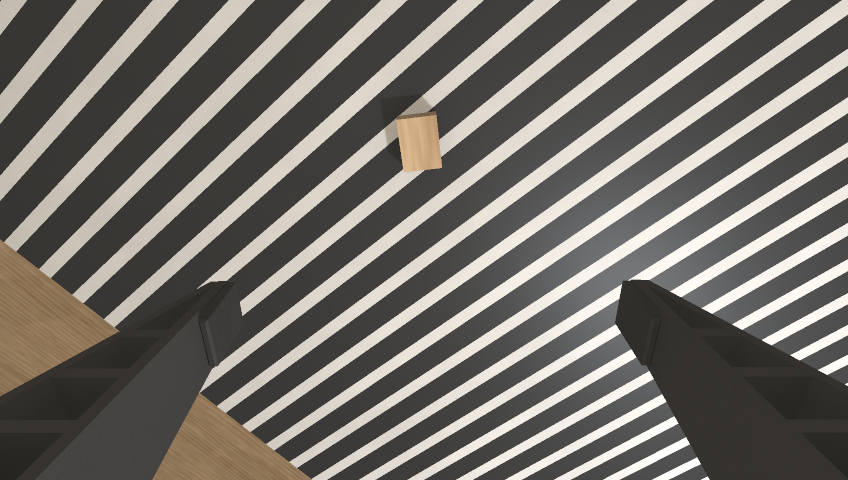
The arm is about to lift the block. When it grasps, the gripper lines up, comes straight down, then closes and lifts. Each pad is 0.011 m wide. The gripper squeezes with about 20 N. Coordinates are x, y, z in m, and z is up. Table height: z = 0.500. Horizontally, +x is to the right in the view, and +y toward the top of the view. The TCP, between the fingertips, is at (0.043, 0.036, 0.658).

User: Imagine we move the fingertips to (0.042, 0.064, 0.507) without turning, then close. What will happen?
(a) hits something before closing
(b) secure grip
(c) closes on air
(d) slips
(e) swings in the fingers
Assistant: c
